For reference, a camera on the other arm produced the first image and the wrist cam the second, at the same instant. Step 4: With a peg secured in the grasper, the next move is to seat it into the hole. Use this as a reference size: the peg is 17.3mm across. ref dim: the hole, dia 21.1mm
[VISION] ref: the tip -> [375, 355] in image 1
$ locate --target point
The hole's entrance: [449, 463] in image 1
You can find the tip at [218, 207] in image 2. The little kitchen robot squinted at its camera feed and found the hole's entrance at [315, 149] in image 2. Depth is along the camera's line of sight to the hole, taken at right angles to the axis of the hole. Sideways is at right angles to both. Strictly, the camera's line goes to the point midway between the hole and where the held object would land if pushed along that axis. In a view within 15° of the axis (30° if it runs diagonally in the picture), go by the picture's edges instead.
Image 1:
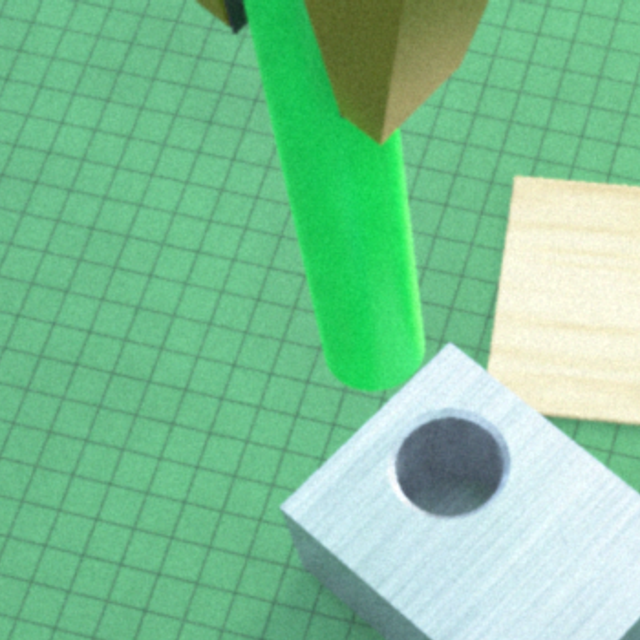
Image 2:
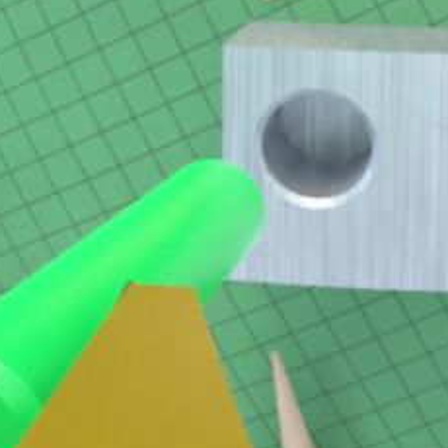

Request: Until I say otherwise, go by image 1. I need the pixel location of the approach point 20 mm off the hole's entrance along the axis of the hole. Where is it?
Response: [443, 411]
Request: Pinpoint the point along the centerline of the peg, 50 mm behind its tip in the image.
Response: [338, 140]
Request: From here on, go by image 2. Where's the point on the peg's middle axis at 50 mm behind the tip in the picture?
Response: [111, 304]
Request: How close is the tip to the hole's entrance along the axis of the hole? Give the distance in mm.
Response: 28 mm
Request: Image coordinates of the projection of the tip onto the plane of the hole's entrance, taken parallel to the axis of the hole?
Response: [248, 160]
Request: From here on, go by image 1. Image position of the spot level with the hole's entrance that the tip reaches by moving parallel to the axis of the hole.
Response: [390, 433]
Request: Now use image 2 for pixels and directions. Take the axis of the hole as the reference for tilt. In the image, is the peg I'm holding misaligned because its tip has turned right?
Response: Yes
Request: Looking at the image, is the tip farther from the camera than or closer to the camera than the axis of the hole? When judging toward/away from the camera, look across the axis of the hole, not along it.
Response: farther
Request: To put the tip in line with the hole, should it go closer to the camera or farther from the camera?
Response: closer
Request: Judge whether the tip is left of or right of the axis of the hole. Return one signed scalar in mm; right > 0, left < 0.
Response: -10
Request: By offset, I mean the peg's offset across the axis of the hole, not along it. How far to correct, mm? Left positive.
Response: -10 mm
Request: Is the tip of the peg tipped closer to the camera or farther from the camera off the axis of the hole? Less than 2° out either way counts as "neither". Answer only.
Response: neither
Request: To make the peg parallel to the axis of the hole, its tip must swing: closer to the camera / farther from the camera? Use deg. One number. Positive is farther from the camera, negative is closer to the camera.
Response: -1.4
